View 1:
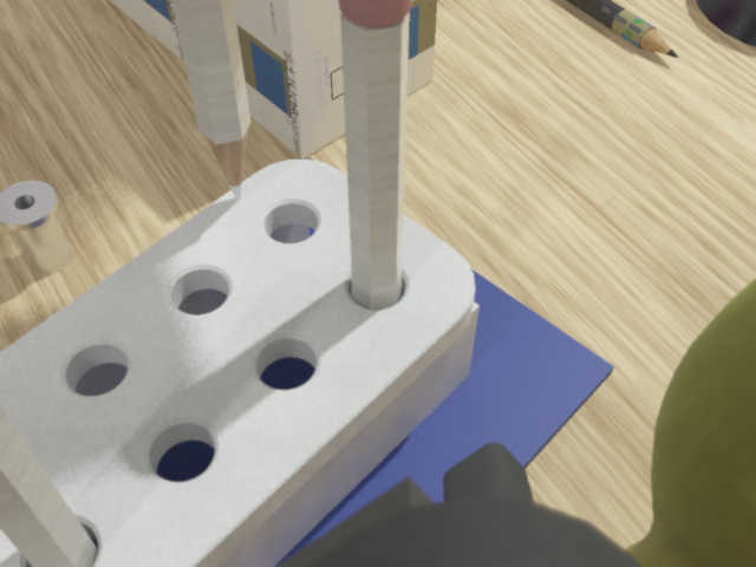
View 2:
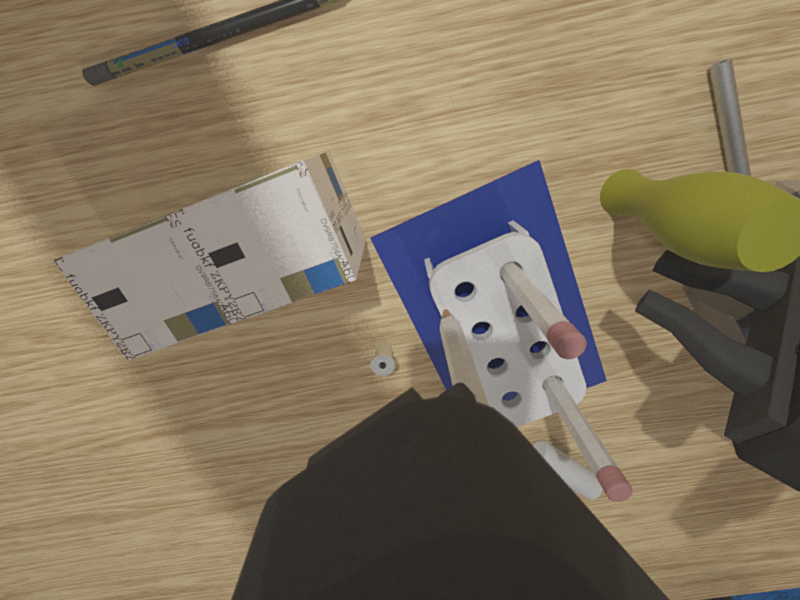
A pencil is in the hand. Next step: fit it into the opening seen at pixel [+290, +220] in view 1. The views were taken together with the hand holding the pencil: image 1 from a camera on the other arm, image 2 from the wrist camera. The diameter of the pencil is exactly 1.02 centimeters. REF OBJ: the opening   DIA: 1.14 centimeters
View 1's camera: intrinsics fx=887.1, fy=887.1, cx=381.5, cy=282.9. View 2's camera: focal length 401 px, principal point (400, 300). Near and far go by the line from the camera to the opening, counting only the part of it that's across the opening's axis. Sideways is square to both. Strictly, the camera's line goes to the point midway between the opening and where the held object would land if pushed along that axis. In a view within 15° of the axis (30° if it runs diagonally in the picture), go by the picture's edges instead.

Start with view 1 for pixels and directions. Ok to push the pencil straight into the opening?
No. Move the pencil 10 mm to the right and 8 mm nearer to the camera. Then guide it straight in.
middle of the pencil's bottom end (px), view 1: (237, 198)
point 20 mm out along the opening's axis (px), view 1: (282, 150)
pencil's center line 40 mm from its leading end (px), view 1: (210, 42)
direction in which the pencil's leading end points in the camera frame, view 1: [-0.01, 0.61, 0.79]
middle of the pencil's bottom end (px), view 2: (444, 307)
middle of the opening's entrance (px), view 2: (465, 292)
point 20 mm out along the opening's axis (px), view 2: (472, 308)
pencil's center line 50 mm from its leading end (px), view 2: (459, 358)
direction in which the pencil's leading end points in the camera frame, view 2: [-0.02, -0.39, 0.92]
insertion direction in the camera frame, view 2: [-0.01, -0.39, 0.92]
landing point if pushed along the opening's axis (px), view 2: (444, 307)
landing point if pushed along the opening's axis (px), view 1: (238, 198)
